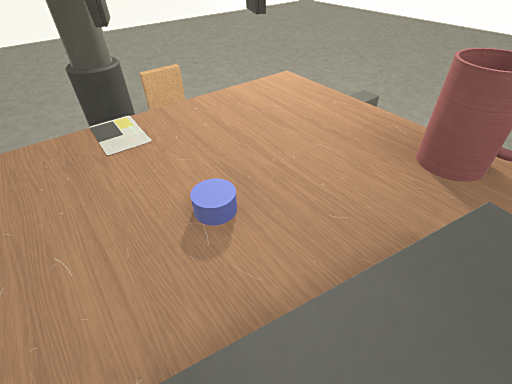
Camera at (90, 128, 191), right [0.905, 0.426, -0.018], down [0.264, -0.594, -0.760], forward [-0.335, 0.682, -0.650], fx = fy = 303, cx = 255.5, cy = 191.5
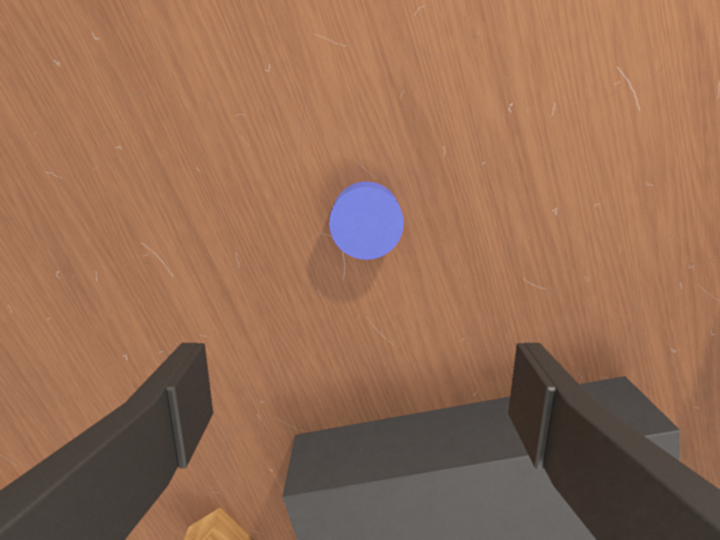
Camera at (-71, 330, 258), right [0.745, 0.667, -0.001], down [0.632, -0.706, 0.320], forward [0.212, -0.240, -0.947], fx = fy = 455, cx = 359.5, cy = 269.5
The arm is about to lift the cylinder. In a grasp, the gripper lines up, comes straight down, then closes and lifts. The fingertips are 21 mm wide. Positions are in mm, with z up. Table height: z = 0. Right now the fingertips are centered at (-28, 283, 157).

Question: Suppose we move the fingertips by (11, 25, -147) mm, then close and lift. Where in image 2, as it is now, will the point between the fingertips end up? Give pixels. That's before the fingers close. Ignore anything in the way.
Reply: (405, 216)

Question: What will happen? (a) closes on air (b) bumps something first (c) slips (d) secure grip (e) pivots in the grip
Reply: b
